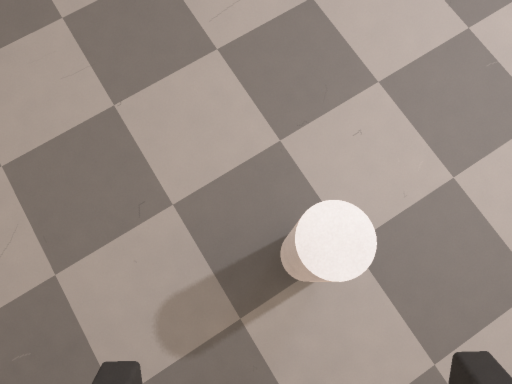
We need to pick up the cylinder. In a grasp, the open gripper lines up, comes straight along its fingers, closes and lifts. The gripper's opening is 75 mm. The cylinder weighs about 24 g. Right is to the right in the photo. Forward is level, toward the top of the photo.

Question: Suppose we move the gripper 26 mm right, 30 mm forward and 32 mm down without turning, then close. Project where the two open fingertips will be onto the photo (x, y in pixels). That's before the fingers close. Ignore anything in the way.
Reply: [250, 267] and [463, 262]

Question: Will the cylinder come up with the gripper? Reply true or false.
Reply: true

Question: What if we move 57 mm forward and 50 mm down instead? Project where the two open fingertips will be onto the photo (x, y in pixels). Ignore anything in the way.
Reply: [188, 202] and [369, 198]

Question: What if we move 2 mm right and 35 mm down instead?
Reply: [178, 359] and [399, 353]
